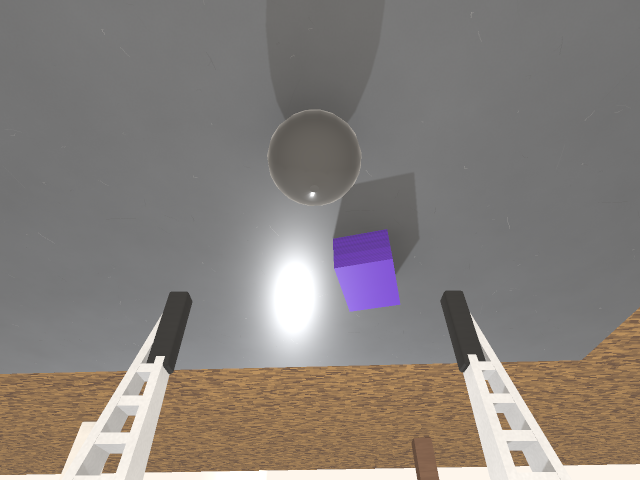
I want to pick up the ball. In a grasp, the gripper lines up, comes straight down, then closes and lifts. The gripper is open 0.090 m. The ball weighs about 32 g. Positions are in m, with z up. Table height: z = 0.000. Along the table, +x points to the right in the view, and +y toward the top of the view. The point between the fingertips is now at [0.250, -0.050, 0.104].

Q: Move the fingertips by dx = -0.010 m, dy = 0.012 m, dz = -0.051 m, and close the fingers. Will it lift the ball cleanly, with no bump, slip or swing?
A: No.

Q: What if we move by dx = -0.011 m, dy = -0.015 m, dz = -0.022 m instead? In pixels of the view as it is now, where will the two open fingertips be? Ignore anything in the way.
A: [185, 272] and [395, 272]

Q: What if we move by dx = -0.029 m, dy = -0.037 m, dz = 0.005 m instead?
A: [142, 356] and [355, 355]

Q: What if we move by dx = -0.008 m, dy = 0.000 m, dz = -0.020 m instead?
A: [182, 254] and [409, 254]

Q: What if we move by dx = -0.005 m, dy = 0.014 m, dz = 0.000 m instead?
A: [164, 271] and [436, 271]
